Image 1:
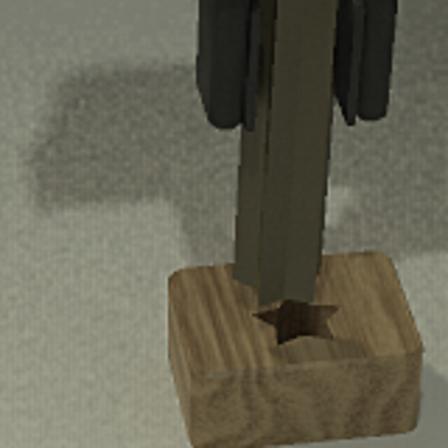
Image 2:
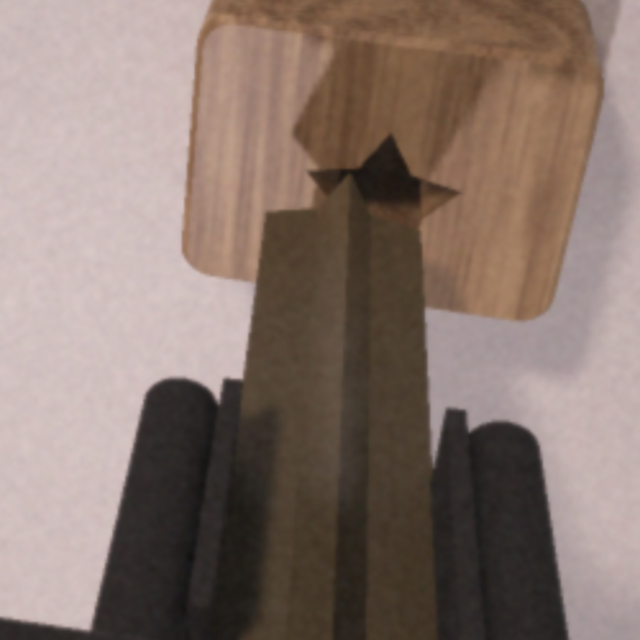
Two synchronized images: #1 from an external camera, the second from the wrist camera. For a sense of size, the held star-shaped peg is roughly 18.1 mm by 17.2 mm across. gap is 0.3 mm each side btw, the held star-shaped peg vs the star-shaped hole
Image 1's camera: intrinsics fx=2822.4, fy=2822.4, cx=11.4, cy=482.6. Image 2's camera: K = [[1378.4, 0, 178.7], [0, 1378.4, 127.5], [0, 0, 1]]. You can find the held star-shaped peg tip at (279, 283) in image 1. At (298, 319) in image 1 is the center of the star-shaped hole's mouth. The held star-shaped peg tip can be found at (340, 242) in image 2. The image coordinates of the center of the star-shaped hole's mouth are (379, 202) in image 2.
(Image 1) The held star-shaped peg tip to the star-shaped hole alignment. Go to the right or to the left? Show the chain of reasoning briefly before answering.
Leading end at (279, 283), star-shaped hole at (298, 319)
Gap along the axis ≈ 9.5 mm
Pushed straight in, it lands at (278, 321)
Its miss has a component of 20.5 px to the left
Scale that way ≈ 4.93 px/mm
Offset = 20.5 / 4.93 = 4.2 mm
So: Right
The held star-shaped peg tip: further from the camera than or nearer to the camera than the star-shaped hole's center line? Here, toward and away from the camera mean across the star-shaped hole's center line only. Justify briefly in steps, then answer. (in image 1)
Image 1: leading end at (279, 283), star-shaped hole at (298, 319)
Image 2: leading end at (340, 242), star-shaped hole at (379, 202)
Let g be the gap along the axis, d the offset away from image 1's camera, and s the offset to the right in image 1
s ≈ -4.2 mm
In image 1 it looks 7.0 mm out along the axis: 0.8 g + 0.59 d = 7.0
In image 2 it looks 5.0 mm out along the axis: 0.53 g - 0.82 d + 0.23 s = 5.0
Solving: g = 9.6 mm, d = -1.1 mm
So: Nearer
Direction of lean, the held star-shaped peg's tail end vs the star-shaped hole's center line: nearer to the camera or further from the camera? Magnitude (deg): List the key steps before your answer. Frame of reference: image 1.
If it were straight, the held star-shaped peg would be seen about 54° from end-on
It's seen about 56° from end-on
Its tail end leans 56 - 54 = 2° further from the camera, so its leading end points nearer to the camera
So: Further, 2°
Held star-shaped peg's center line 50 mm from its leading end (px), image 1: (293, 66)
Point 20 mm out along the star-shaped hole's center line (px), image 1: (301, 238)
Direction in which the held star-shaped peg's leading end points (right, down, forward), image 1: [0.00, 0.78, 0.62]
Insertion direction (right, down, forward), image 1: [0.04, 0.77, 0.64]
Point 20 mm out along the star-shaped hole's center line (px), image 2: (373, 298)
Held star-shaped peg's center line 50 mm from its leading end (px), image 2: (325, 557)
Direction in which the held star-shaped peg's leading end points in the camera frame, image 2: [0.13, -0.47, 0.87]
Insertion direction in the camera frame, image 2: [0.16, -0.48, 0.86]
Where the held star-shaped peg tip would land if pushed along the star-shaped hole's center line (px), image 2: (344, 199)
